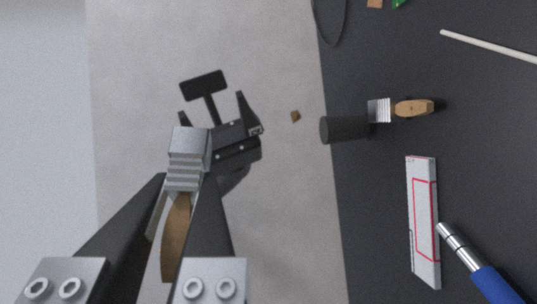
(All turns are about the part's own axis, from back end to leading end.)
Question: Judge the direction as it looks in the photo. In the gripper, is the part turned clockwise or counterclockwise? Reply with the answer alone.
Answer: Clockwise

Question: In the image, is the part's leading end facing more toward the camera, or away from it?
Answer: Away
